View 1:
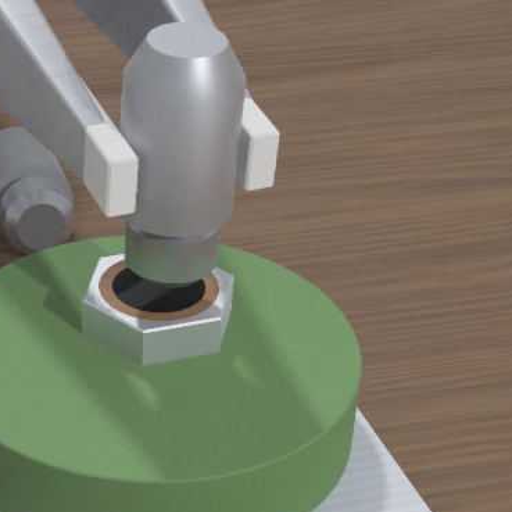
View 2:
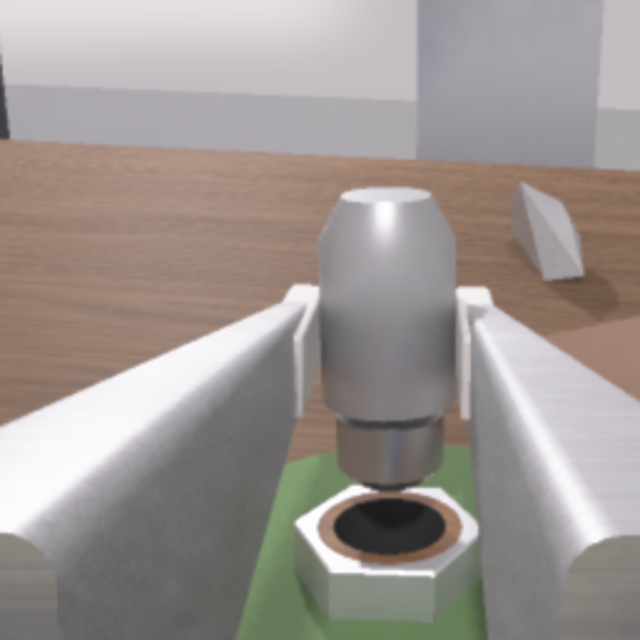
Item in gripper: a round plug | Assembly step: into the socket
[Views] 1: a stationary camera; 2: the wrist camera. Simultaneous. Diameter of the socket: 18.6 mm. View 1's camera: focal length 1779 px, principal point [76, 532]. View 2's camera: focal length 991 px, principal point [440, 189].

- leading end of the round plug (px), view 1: [169, 269]
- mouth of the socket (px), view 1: [158, 286]
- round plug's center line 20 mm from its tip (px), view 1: [176, 178]
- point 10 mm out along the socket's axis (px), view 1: [160, 243]
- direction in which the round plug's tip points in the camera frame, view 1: [-0.03, 0.76, 0.65]
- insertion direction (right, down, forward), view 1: [-0.01, 0.75, 0.66]
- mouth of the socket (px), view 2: [389, 525]
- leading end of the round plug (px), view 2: [390, 474]
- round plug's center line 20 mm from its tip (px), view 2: [389, 359]
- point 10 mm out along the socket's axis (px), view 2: [390, 468]
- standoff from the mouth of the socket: 6.7 mm
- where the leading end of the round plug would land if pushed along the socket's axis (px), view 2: [390, 511]
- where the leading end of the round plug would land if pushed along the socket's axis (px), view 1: [167, 298]
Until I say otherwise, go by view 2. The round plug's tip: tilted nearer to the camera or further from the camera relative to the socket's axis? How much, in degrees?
0°
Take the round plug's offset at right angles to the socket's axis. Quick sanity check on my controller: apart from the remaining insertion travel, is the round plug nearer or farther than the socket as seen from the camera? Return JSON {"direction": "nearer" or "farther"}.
{"direction": "farther"}
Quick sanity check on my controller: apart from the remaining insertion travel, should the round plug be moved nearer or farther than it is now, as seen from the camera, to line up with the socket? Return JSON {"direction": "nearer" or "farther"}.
{"direction": "nearer"}
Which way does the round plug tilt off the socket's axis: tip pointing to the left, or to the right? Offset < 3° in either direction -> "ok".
ok
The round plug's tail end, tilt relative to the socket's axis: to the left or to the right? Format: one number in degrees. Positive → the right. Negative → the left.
-1
